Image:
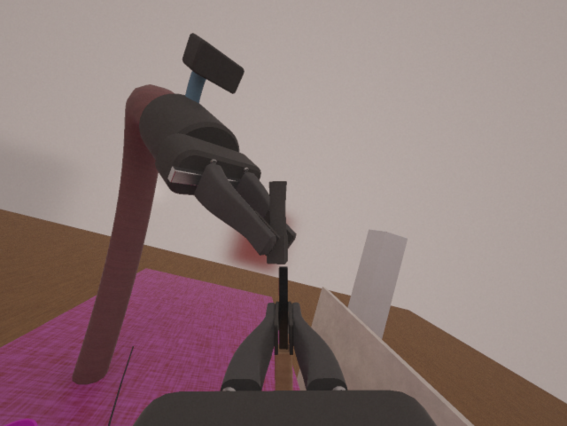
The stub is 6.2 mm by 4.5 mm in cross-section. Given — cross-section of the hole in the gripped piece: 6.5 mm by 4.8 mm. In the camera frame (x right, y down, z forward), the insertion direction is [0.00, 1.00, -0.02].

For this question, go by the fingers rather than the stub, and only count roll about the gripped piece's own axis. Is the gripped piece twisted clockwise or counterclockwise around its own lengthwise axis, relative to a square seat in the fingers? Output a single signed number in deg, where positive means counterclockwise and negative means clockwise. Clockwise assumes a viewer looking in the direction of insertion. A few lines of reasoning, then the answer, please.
Across its leading end, its midline runs from (268, 262) to (286, 263)
Square in the fingers, that would run from (270, 261) to (285, 263)
So it's rolled about 25° counterclockwise
=> 25
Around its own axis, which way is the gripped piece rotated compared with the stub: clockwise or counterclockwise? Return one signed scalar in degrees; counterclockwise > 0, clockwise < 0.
-9
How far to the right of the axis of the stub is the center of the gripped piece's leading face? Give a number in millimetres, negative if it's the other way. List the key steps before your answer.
Leading end at (277, 262), stub at (283, 266)
Gap along the axis ≈ 2.7 mm
Pushed straight on, it lands at (277, 266)
Its miss has a component of 5.8 px left
Scale that way ≈ 1.46 px/mm
Offset = 5.8 / 1.46 = 4.0 mm
=> -4.0
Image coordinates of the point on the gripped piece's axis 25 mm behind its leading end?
(277, 226)
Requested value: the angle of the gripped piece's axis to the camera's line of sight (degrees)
78
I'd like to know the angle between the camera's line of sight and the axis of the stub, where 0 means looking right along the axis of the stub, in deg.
77
